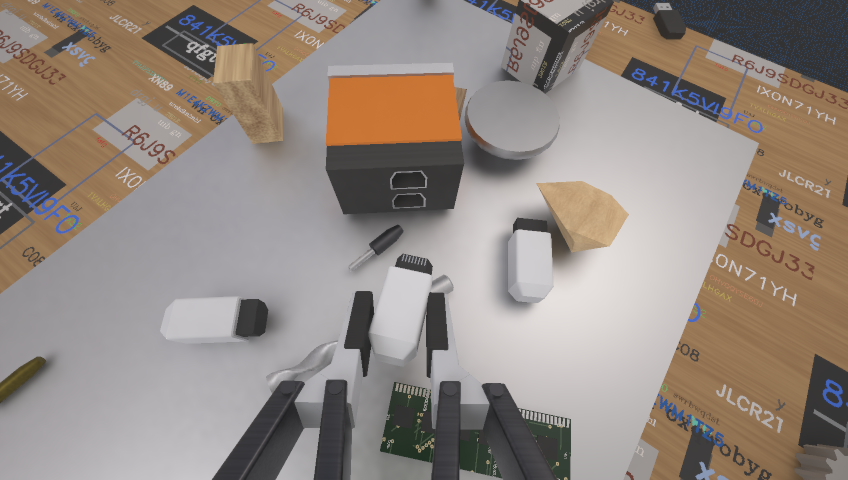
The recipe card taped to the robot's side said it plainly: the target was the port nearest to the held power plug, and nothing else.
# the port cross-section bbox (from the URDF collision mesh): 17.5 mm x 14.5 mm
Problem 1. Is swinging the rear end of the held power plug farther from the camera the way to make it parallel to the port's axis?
Yes

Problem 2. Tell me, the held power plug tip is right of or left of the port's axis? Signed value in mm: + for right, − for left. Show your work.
Tip at (415, 263), port at (408, 180)
Gap along the axis ≈ 45.3 mm
Pushed straight in, it lands at (409, 182)
Its miss has a component of 1.0 px right
Scale that way ≈ 1.9 px/mm
Offset = 1.0 / 1.9 = 0.5 mm
So: +0.5

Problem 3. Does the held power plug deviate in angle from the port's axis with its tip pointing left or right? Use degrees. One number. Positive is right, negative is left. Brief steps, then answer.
Tip at (415, 263)
30 mm back along its center line: (398, 323)
If it were straight, that would be at (419, 327)
The difference has a component of 19.6 px left
At about 2.3 px/mm, that's 19.6 / 2.3 = 8.5 mm
Its rear end leans asin(8.5 / 30) = 16° that way, so its tip points right
So: +16

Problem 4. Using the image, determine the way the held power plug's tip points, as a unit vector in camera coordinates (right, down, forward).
[0.22, -0.81, 0.55]
